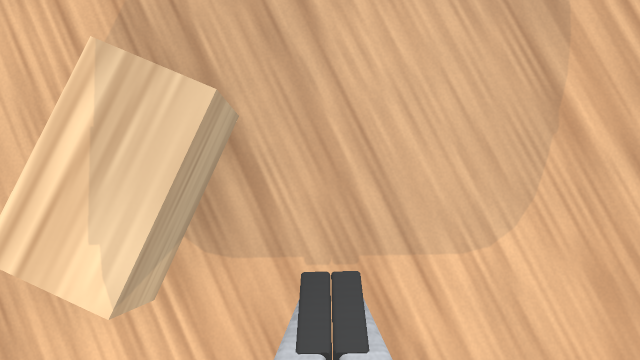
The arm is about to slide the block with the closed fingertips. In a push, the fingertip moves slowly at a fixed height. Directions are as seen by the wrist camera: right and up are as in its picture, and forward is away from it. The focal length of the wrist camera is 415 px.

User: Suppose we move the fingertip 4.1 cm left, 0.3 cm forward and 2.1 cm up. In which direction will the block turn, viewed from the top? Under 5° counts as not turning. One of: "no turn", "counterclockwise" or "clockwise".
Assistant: no turn
